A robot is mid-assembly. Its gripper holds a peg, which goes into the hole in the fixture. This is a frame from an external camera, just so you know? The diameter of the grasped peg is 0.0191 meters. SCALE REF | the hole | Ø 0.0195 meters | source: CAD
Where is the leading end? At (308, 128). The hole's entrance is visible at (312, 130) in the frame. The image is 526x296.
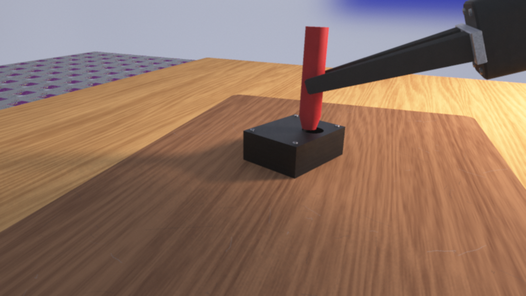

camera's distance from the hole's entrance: 35.2 cm
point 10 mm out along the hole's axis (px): (313, 119)
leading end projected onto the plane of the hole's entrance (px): (308, 129)
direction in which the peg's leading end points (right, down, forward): [-0.04, 0.95, 0.31]
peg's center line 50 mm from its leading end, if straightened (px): (312, 71)
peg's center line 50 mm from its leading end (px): (313, 71)
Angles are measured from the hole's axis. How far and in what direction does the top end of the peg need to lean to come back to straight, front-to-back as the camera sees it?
2.9° toward the camera
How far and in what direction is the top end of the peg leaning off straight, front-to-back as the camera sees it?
2.9° away from the camera
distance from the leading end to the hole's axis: 3.6 mm
